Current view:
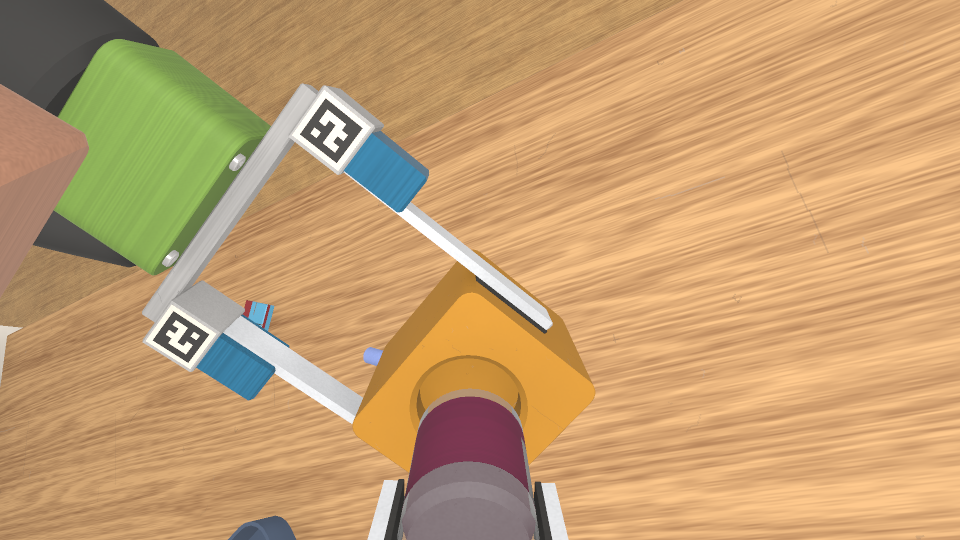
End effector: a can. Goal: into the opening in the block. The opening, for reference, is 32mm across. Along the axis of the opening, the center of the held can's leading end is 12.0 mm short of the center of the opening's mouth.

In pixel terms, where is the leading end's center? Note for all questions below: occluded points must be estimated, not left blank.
(470, 432)

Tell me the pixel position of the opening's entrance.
(468, 409)

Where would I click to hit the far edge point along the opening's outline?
(467, 455)

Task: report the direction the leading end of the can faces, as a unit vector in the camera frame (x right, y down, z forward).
[0.00, -0.26, 0.97]

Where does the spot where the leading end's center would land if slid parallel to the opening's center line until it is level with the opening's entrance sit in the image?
(470, 409)

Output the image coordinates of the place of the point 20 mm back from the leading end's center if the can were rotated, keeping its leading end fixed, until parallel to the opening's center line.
(469, 479)
